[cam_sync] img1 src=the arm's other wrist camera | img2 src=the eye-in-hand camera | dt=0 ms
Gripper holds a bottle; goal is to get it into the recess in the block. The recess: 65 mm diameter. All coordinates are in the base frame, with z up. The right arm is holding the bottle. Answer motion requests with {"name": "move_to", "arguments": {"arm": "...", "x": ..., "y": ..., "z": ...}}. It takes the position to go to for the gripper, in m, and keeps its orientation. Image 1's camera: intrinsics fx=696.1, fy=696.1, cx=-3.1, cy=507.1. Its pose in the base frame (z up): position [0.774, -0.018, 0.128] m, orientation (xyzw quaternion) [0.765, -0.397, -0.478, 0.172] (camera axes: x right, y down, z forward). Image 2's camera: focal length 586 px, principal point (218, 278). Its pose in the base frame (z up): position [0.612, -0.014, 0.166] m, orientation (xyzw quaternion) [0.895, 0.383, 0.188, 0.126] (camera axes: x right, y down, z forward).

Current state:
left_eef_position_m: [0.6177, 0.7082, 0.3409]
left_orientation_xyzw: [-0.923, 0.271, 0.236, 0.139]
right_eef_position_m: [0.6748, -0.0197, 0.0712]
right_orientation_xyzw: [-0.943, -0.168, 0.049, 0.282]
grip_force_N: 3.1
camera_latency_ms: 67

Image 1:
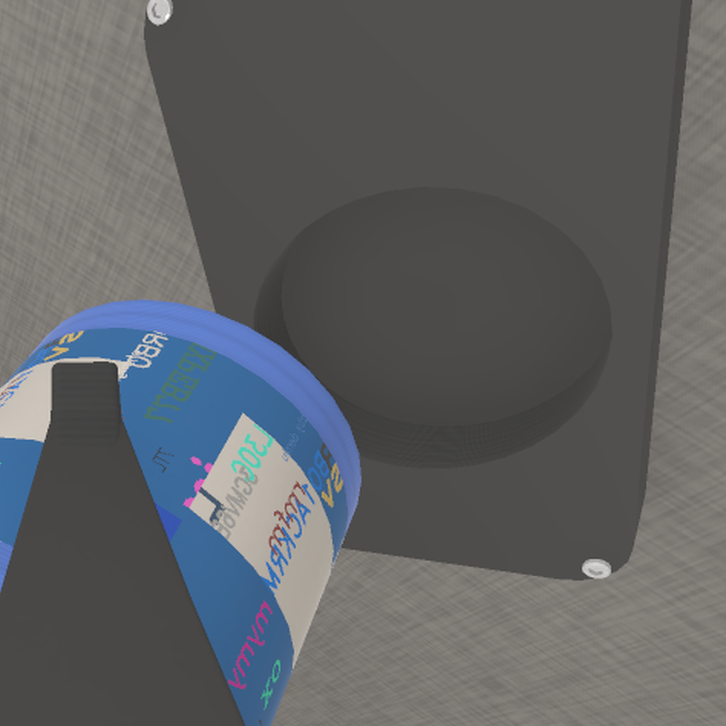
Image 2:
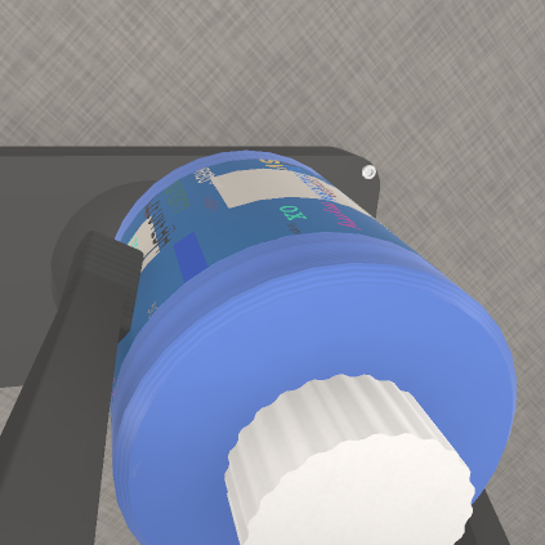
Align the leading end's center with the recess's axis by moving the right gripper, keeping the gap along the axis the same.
{"name": "move_to", "arguments": {"arm": "right", "x": 0.6809, "y": -0.0438, "z": 0.0712}}
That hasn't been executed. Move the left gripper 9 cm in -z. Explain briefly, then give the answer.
Now at [0.6177, 0.7082, 0.3409]
Move by [0.0000, 0.0000, -0.0900]
x: 0.6177 + 0.0000 = 0.6177
y: 0.7082 + 0.0000 = 0.7082
z: 0.3409 - 0.0900 = 0.2509
Final answer: {"name": "move_to", "arguments": {"arm": "left", "x": 0.6177, "y": 0.7082, "z": 0.2509}}
